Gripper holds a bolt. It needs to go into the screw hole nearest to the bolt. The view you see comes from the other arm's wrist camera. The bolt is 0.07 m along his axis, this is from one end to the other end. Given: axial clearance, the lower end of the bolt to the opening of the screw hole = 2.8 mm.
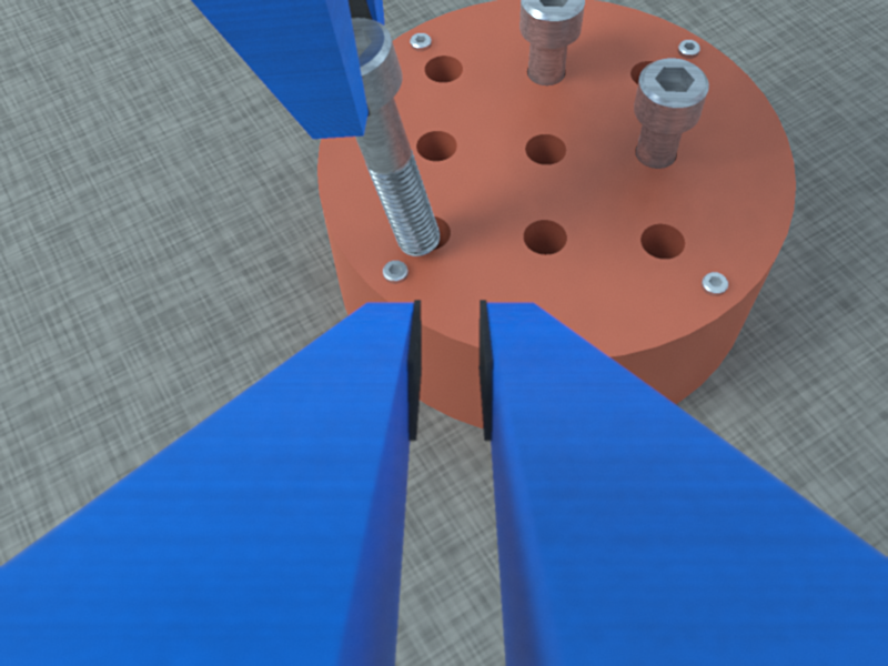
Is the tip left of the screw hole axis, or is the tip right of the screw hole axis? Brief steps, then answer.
Tip at [419, 239], screw hole at [428, 232]
Gap along the axis ≈ 2.8 mm
Pushed straight in, it lands at [420, 245]
Its miss has a component of 9.8 px left
Scale that way ≈ 3.57 px/mm
Offset = 9.8 / 3.57 = 2.7 mm
So: left
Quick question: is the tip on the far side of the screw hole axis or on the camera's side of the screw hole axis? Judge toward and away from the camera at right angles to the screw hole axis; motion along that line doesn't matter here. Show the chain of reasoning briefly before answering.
Tip at [419, 239], screw hole at [428, 232]
Gap along the axis ≈ 2.8 mm
Pushed straight in, it lands at [420, 245]
Its miss has a component of 12.3 px towards the camera
Scale that way ≈ 2.87 px/mm
Offset = 12.3 / 2.87 = 4.3 mm
So: camera's side
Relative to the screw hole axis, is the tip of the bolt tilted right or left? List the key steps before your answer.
Tip at [419, 239]
50 mm back along its center line: [372, 111]
If it were straight, that would be at [408, 108]
The difference has a component of 36.9 px left
At about 4.36 px/mm, that's 36.9 / 4.36 = 8.5 mm
Its top leans asin(8.5 / 50) = 10° that way, so its tip points right
So: right
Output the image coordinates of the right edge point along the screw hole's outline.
[450, 231]
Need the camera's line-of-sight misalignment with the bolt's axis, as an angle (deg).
39°
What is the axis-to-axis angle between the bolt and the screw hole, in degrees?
10°
